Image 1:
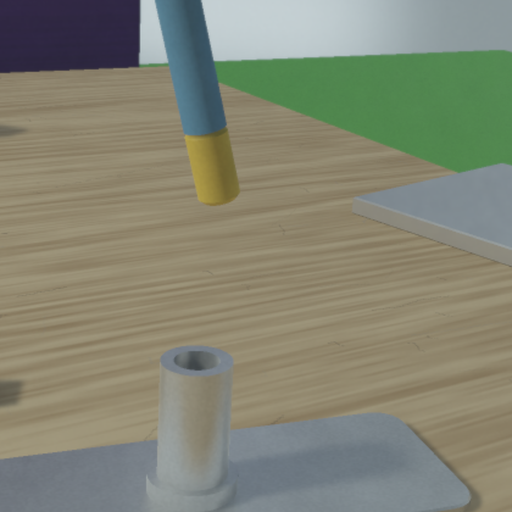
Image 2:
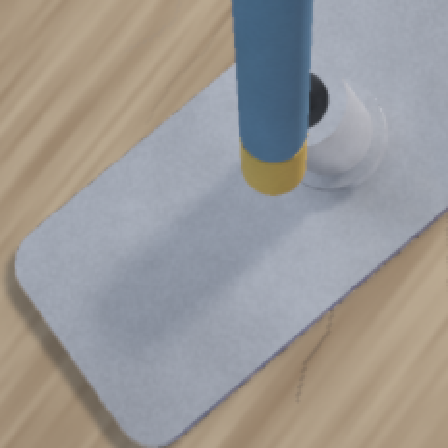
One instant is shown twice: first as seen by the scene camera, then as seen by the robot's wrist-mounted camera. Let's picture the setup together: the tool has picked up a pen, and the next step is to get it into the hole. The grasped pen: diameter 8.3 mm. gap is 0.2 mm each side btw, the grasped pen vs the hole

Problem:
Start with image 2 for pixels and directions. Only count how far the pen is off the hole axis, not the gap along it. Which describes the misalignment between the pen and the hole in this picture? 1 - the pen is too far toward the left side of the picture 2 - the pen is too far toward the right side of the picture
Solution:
2
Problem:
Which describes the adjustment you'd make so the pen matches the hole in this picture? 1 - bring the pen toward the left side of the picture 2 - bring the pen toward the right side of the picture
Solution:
1
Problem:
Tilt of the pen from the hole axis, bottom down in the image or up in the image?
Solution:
down
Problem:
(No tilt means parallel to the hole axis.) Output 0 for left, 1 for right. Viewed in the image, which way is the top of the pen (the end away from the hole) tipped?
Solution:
1
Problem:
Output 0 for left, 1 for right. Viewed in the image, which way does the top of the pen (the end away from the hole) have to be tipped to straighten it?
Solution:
0
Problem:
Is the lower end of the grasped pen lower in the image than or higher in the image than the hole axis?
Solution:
lower
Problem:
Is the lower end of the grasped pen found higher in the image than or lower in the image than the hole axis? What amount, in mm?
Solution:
lower, 15 mm
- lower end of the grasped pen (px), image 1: [220, 199]
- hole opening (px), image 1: [196, 360]
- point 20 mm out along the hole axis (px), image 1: [201, 261]
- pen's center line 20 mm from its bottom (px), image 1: [199, 100]
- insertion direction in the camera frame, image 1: [-0.07, 0.95, 0.32]
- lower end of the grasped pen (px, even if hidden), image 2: [273, 166]
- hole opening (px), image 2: [299, 100]
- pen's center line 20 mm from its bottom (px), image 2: [273, 114]
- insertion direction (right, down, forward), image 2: [0.17, 0.33, 0.93]
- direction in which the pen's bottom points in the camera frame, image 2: [-0.03, 0.46, 0.89]
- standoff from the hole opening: 28 mm
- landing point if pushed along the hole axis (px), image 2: [314, 200]
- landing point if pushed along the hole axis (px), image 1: [214, 330]
